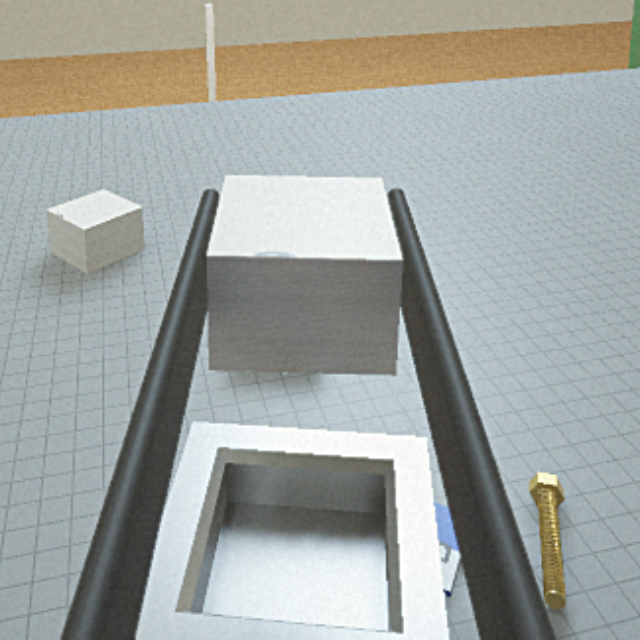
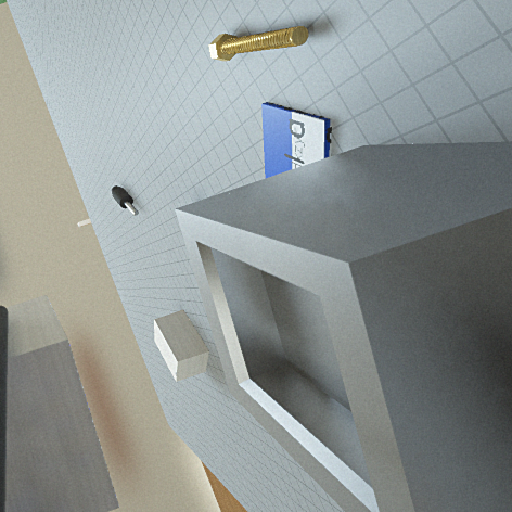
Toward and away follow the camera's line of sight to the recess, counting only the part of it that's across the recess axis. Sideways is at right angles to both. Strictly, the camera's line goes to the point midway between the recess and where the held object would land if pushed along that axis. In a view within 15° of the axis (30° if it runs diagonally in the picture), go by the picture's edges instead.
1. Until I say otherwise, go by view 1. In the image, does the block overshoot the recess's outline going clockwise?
No.
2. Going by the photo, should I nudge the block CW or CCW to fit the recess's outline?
Nudge it 5° CW.
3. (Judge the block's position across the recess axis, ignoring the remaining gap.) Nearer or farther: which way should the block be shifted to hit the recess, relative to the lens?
Nearer
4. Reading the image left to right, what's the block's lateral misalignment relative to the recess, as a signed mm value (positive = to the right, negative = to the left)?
+1.3 mm
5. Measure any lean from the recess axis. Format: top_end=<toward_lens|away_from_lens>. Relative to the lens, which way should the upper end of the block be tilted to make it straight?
top_end=away_from_lens
